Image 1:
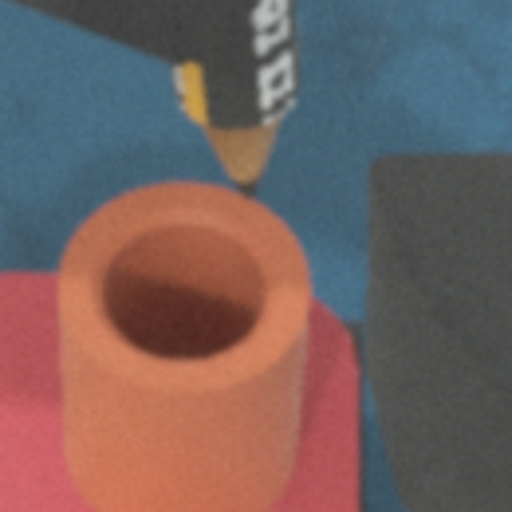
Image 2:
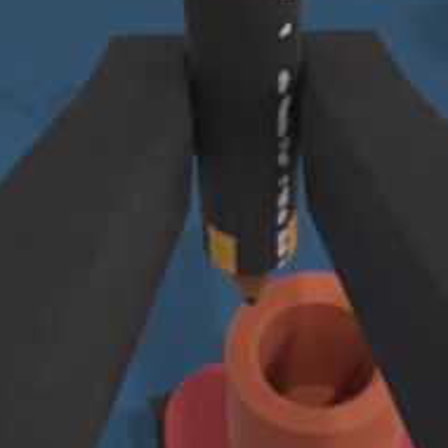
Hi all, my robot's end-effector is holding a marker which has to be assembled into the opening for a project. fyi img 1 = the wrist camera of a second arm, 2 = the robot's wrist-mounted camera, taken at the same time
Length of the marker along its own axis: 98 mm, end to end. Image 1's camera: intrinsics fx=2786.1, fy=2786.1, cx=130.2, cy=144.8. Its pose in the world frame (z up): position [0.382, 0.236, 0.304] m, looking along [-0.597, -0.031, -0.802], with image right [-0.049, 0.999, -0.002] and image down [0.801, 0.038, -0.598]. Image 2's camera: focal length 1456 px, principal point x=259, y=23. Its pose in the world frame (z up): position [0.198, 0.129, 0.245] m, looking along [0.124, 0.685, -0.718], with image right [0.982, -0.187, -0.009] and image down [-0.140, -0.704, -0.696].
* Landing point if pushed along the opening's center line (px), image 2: x=251, y=321
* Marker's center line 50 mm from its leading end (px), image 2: x=245, y=87
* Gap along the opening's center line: 4.8 mm

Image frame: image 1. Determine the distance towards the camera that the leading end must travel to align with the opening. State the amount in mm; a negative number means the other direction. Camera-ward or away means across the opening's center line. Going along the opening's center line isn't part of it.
+8.1

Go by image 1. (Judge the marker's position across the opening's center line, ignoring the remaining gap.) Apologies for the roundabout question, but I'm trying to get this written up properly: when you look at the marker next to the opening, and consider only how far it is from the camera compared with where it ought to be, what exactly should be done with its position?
Move it closer to the camera
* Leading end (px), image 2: x=251, y=302

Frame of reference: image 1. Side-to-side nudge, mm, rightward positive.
-6.2 mm

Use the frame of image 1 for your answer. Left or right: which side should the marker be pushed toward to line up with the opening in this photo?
left
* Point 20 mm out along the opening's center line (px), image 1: x=187, y=168
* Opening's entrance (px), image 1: x=184, y=284
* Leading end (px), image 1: x=248, y=195
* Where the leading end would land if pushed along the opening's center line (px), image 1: x=247, y=222

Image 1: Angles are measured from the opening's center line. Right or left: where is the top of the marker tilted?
left

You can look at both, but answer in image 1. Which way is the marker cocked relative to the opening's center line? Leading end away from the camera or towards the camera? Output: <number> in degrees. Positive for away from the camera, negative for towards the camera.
-1
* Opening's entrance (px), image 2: x=317, y=349
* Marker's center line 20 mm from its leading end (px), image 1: x=236, y=70
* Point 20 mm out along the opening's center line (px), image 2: x=320, y=265

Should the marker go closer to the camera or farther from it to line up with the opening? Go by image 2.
Closer

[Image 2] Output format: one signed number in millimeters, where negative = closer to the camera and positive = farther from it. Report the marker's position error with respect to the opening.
4.4

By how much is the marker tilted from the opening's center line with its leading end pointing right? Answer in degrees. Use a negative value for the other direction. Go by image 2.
0
